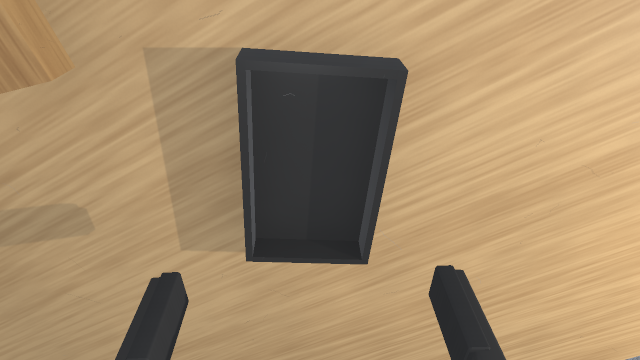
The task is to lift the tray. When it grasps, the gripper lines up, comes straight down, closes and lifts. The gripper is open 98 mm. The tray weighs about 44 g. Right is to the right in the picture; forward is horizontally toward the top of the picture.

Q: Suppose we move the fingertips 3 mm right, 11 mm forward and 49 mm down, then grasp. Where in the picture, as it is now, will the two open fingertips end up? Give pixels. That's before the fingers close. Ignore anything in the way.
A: (212, 190) and (411, 187)

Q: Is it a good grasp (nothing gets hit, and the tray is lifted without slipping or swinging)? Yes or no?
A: No
